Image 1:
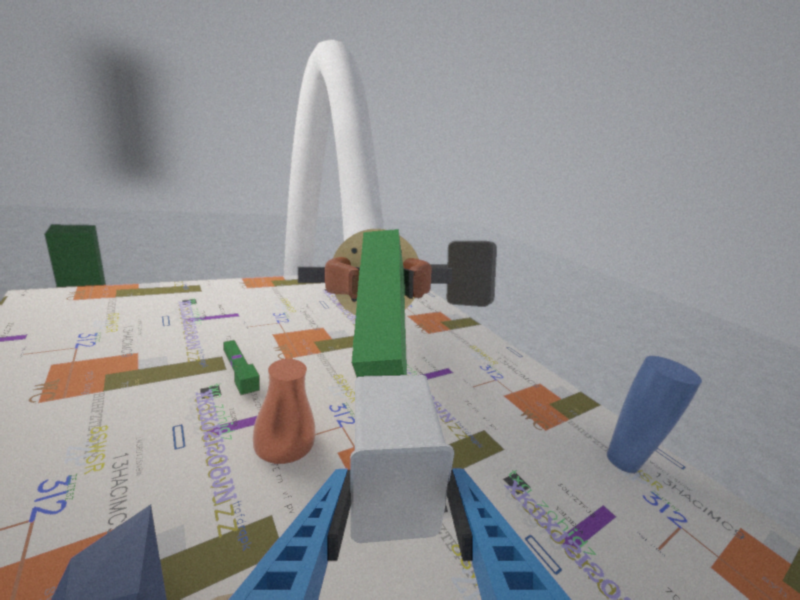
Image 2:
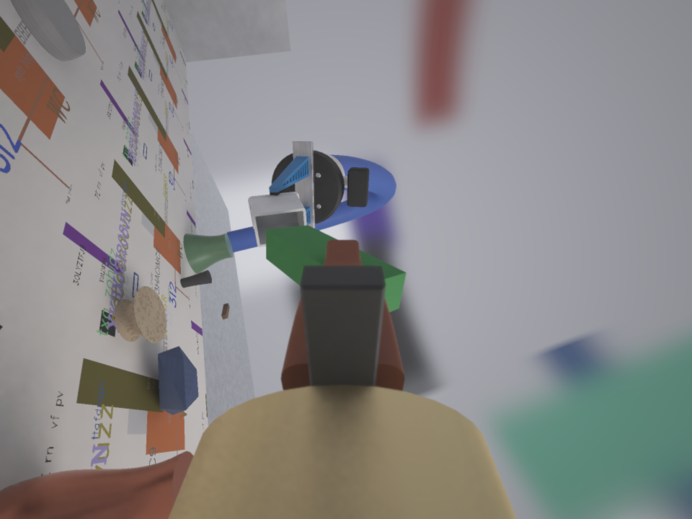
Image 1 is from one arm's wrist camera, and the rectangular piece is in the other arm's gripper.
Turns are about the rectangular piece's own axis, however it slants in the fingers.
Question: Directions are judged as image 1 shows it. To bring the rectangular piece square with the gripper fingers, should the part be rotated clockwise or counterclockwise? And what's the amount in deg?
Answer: 11° clockwise

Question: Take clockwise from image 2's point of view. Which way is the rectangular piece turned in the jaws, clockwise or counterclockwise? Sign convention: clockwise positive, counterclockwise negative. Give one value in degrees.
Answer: 11

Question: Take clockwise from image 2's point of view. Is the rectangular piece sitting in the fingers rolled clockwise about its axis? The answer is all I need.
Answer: yes

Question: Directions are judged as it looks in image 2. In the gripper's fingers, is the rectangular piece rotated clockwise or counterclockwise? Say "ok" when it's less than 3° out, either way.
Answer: clockwise

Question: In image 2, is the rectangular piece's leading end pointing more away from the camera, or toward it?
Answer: away
